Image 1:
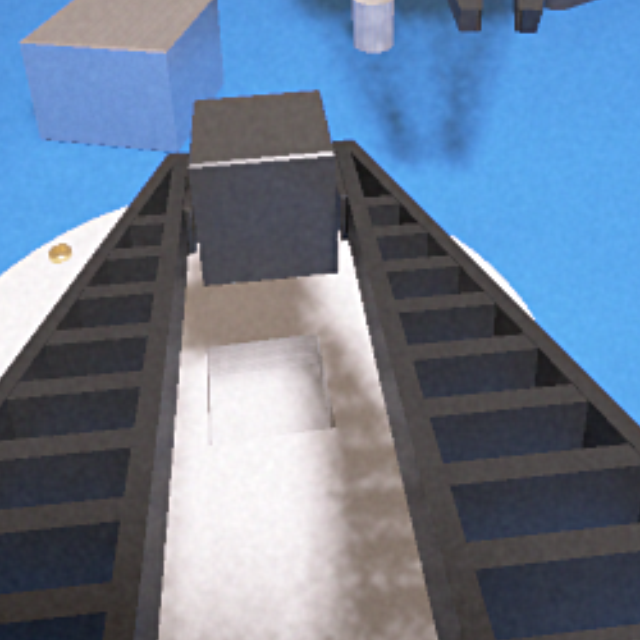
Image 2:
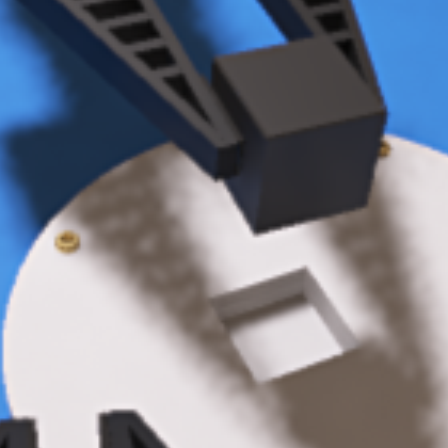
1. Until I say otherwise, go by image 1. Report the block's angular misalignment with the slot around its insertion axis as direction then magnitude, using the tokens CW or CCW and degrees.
CW 3
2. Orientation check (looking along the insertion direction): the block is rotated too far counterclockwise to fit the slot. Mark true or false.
False
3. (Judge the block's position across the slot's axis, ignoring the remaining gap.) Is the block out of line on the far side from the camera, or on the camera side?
On the camera side, 2.8 mm.
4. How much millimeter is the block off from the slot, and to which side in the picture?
2.6 mm to the right
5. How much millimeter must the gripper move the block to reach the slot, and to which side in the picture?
2.6 mm to the left
